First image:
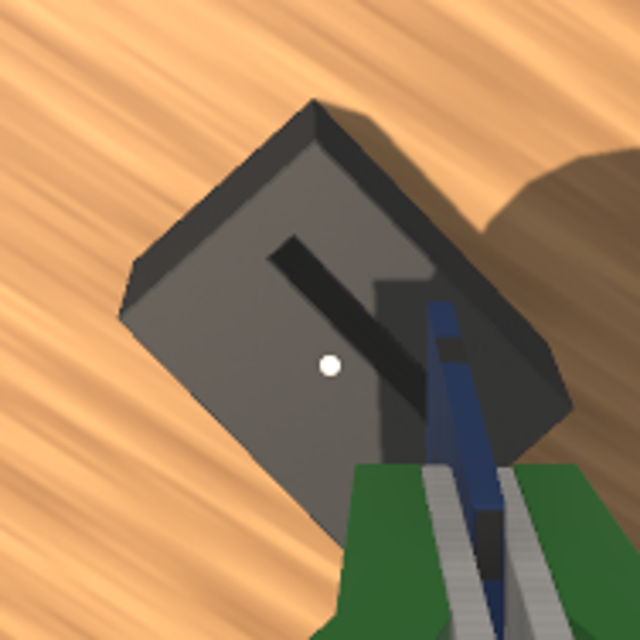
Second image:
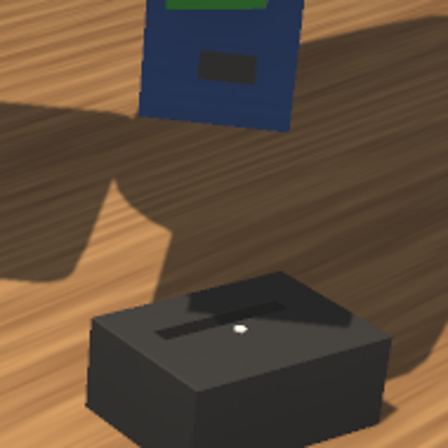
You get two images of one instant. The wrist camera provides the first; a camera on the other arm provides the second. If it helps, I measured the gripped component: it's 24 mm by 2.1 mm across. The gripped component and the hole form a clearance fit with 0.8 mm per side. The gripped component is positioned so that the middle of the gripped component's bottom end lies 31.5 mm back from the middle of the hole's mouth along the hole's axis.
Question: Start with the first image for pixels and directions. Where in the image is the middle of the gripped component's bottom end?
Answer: [438, 437]

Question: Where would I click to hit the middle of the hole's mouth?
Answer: [364, 333]

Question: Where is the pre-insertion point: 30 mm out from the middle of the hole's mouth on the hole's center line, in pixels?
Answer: [380, 481]

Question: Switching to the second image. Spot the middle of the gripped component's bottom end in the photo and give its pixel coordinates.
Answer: [213, 122]

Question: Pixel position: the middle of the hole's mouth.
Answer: [221, 318]

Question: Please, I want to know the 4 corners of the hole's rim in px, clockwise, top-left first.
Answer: [152, 330], [274, 298], [288, 307], [165, 339]

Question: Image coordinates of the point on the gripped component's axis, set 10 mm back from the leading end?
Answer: [219, 61]

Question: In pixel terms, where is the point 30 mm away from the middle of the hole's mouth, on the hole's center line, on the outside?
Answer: [239, 145]

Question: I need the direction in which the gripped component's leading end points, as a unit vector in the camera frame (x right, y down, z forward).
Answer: [-0.06, 0.85, 0.52]

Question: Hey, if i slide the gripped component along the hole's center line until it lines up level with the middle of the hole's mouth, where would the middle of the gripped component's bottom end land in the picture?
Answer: [196, 303]

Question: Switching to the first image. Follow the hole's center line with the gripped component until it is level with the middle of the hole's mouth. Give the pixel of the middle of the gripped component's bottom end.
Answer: [409, 290]

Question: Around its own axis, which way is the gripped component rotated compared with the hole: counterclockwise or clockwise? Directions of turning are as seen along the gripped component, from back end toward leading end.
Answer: clockwise

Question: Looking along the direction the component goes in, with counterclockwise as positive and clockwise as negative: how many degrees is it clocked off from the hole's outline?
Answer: -43°

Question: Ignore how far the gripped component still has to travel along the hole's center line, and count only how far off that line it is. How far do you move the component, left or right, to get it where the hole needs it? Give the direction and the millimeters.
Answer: 5 mm left

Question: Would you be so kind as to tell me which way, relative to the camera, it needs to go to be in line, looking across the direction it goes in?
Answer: Away from the camera

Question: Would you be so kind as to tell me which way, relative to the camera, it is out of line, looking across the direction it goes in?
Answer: Toward the camera

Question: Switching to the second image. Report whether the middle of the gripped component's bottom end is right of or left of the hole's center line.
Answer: left

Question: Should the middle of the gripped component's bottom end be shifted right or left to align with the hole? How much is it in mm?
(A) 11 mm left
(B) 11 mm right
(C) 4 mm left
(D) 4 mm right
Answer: D
